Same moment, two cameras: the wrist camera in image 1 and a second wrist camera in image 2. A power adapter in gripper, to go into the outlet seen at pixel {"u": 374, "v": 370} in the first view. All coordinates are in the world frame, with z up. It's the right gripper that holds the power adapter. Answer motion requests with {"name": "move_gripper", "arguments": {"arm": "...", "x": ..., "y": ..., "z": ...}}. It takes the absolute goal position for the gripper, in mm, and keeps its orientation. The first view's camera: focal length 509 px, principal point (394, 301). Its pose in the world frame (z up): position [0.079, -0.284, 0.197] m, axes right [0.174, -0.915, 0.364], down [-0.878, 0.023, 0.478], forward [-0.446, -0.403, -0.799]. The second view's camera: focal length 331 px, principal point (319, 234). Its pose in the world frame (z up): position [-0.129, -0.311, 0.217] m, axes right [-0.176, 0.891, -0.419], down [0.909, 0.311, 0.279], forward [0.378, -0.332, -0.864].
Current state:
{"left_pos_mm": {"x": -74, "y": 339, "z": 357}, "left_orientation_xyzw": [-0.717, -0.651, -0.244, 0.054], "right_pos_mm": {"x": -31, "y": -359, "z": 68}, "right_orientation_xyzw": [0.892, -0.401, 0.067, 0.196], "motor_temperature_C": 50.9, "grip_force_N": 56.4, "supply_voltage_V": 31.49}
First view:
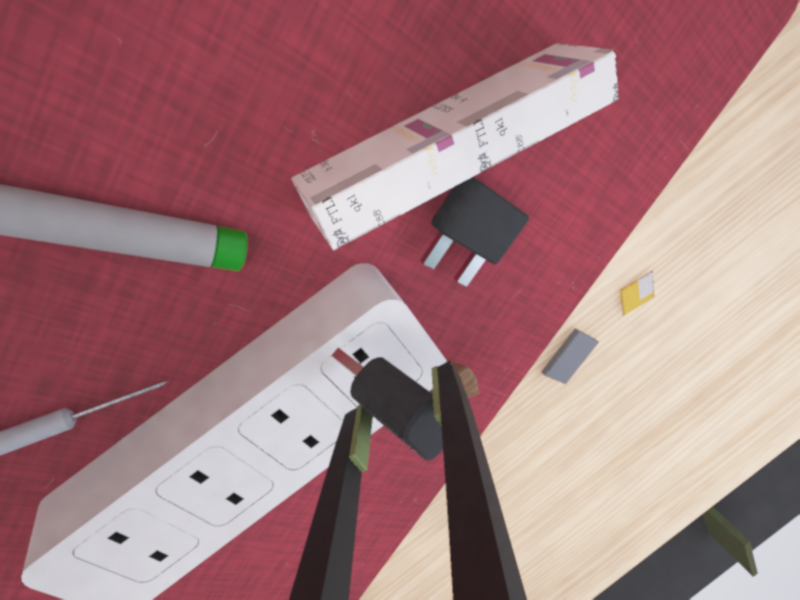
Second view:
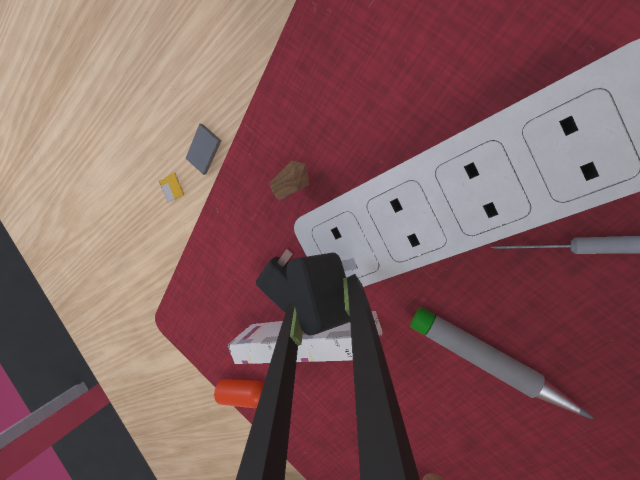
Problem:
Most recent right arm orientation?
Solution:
[0.892, -0.401, 0.067, 0.196]
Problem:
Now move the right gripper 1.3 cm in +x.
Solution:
{"name": "move_gripper", "arguments": {"arm": "right", "x": -18, "y": -359, "z": 68}}
